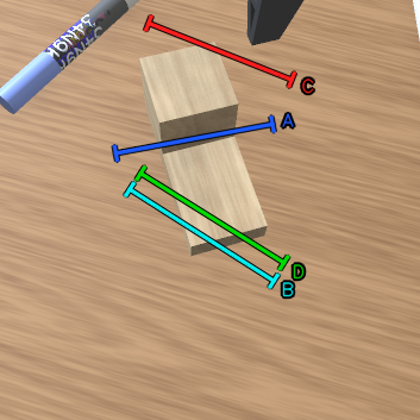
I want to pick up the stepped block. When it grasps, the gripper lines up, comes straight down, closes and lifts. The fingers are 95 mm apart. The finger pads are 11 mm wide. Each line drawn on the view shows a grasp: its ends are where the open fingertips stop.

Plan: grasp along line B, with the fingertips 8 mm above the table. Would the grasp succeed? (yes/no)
no
